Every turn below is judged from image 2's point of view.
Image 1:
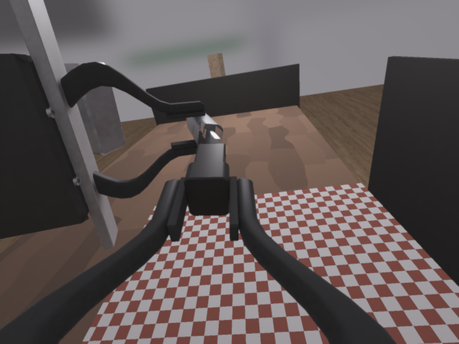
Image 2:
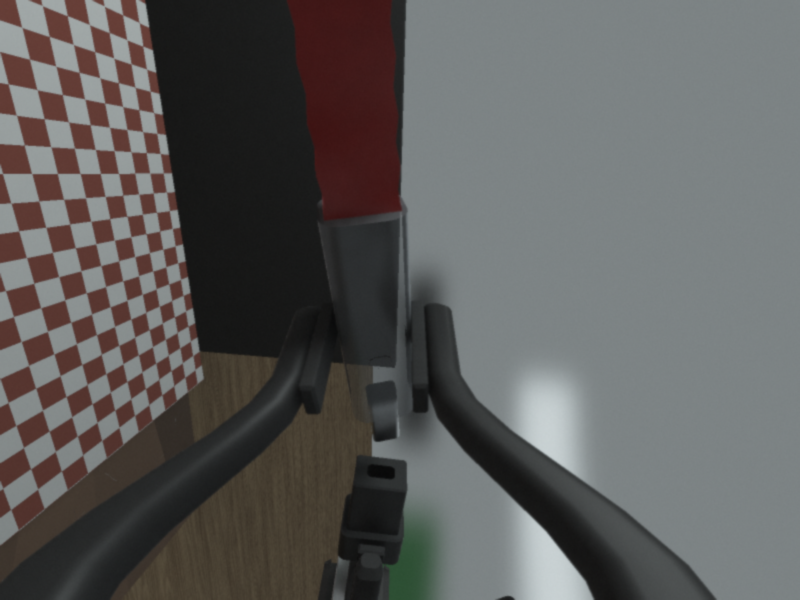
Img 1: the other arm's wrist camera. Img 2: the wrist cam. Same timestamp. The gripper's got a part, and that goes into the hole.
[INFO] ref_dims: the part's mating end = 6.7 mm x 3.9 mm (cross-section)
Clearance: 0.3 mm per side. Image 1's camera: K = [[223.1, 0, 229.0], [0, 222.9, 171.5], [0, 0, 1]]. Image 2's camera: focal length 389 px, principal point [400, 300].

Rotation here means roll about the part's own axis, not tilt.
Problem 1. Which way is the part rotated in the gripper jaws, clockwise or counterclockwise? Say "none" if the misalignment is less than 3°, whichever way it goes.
counterclockwise
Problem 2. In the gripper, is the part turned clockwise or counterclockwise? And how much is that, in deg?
counterclockwise, 12°
